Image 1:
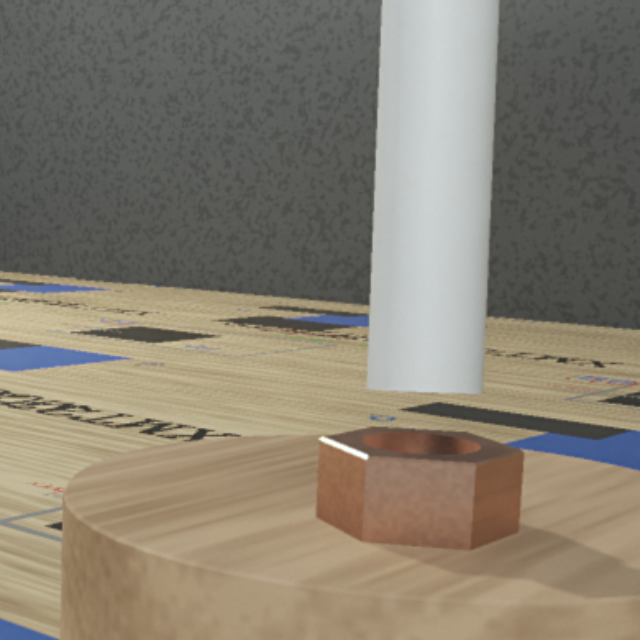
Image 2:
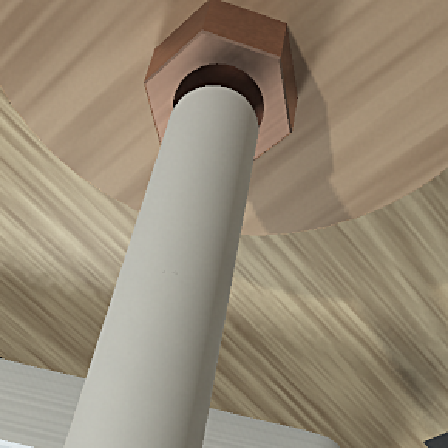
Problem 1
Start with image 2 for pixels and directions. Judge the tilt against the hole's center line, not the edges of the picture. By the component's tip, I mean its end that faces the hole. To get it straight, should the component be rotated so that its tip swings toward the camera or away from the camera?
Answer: Toward the camera

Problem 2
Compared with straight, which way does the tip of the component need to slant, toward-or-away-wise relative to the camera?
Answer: Toward the camera
